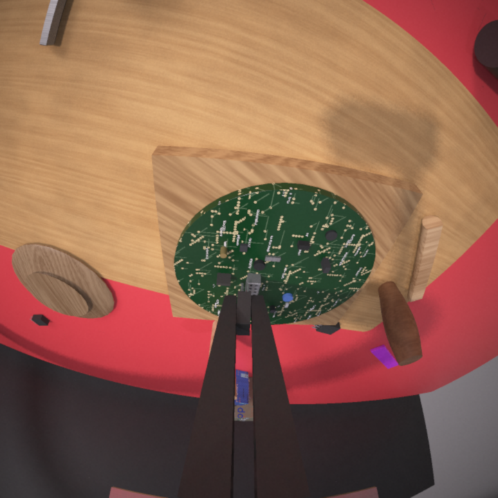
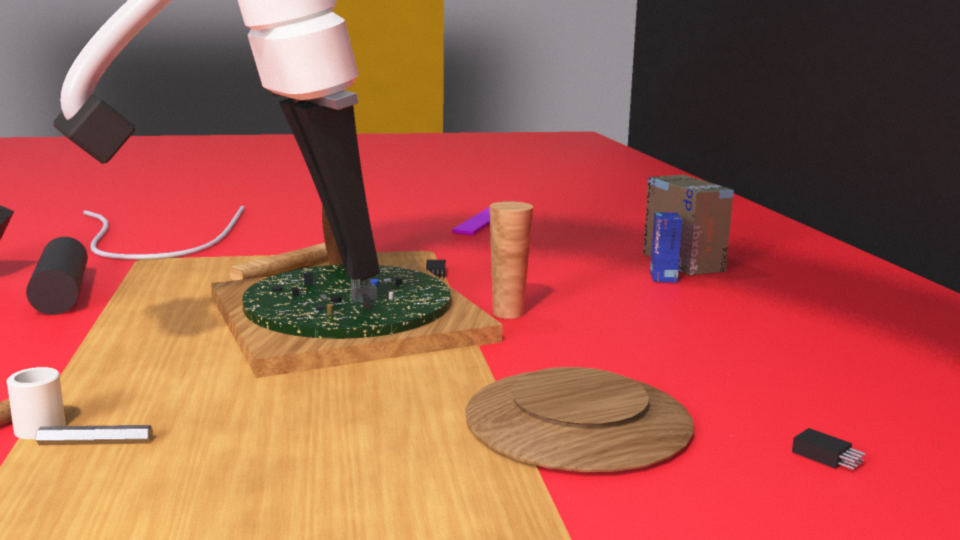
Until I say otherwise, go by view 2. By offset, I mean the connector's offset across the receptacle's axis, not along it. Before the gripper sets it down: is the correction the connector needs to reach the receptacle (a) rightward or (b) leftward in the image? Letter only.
a
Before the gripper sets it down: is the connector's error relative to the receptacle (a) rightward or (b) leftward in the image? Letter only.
b
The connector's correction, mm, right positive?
1.9 mm
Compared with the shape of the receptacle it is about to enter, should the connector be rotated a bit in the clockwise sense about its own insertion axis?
Yes
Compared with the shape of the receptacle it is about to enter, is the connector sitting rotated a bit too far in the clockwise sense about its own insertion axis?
No
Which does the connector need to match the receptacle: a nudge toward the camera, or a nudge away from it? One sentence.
It needs a nudge away from the camera.
